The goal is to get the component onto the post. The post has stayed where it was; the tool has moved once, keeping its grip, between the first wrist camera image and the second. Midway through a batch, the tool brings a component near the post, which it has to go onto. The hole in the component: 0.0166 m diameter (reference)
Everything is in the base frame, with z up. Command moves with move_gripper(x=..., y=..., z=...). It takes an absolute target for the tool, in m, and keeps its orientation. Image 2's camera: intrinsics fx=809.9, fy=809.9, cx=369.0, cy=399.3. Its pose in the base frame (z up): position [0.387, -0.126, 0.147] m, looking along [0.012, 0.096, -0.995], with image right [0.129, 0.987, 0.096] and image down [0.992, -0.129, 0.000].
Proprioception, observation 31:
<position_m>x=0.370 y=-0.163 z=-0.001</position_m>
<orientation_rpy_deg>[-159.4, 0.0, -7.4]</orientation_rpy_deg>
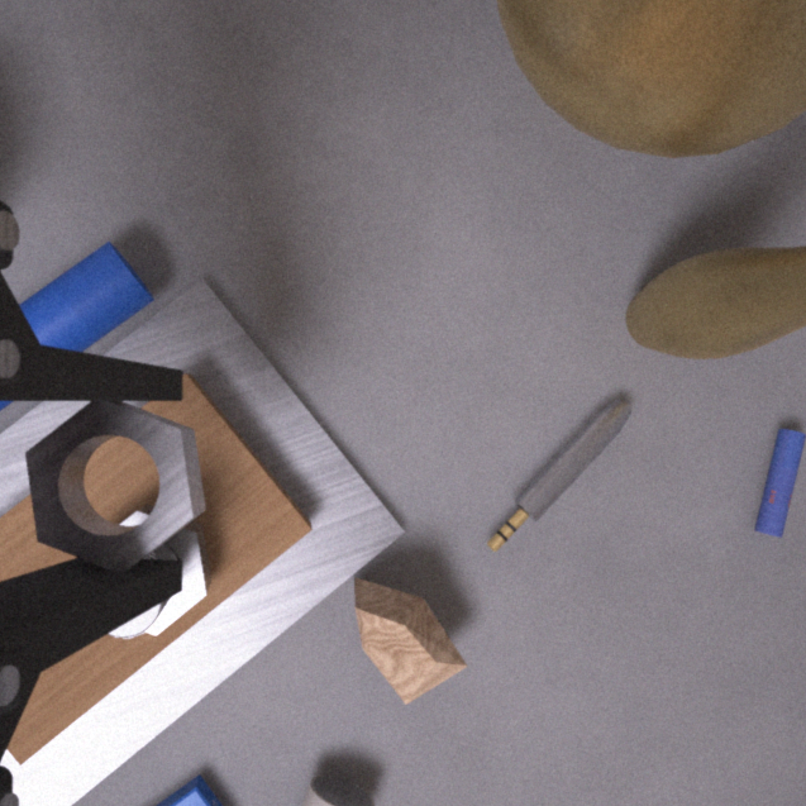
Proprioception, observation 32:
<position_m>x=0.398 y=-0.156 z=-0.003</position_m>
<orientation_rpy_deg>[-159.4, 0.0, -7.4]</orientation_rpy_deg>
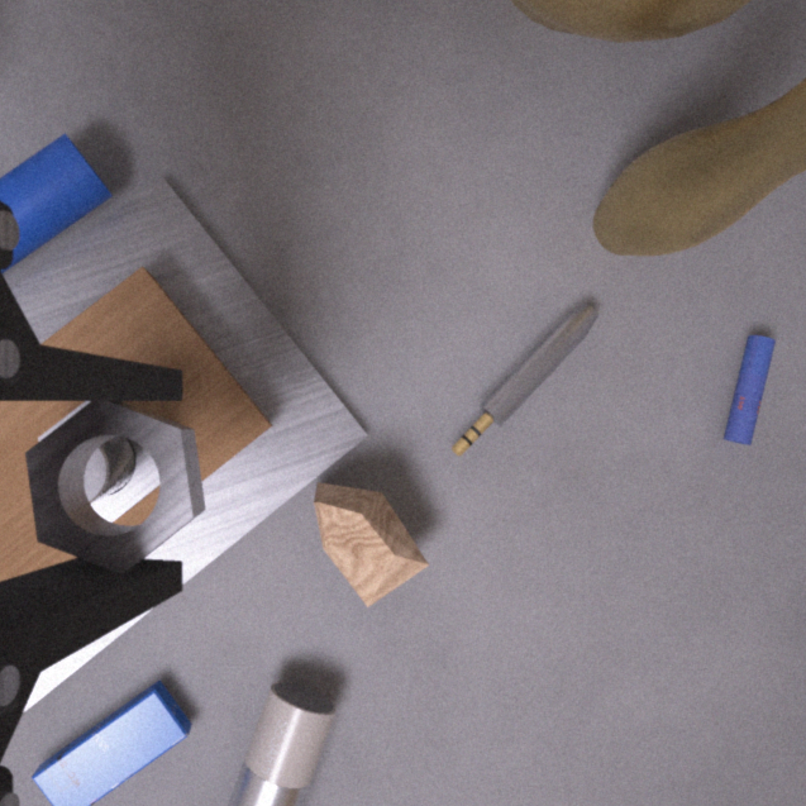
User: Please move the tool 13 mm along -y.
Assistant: move_gripper(x=0.398, y=-0.169, z=-0.003)
